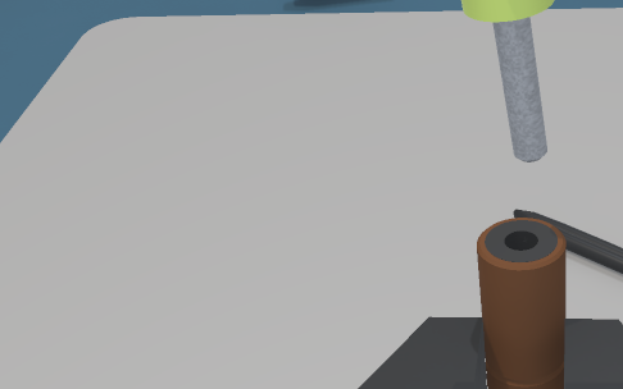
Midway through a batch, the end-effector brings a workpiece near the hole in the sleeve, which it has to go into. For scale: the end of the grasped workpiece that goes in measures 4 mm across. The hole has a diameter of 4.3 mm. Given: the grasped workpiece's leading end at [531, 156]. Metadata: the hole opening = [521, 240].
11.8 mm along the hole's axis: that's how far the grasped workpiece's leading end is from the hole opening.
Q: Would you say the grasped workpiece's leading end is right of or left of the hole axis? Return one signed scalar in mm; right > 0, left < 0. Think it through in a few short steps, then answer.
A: Tip at [531, 156], hole at [521, 240]
Gap along the axis ≈ 11.8 mm
Pushed straight in, it lands at [533, 239]
Its miss has a component of 12.1 px right
Scale that way ≈ 7.92 px/mm
Offset = 12.1 / 7.92 = 1.5 mm
=> 1.5

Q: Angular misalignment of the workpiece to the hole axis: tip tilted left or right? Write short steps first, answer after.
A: Tip at [531, 156]
10 mm back along its center line: [519, 75]
If it were straight, that would be at [529, 74]
The difference has a component of 9.8 px left
At about 9.1 px/mm, that's 9.8 / 9.1 = 1.1 mm
Its rear end leans asin(1.1 / 10) = 6° that way, so its tip points right
=> right

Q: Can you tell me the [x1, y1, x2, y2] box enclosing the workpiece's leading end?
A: [519, 149, 543, 162]

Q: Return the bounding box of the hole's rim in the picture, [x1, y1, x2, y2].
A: [504, 231, 538, 250]

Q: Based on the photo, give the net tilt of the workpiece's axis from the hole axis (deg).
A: 6°
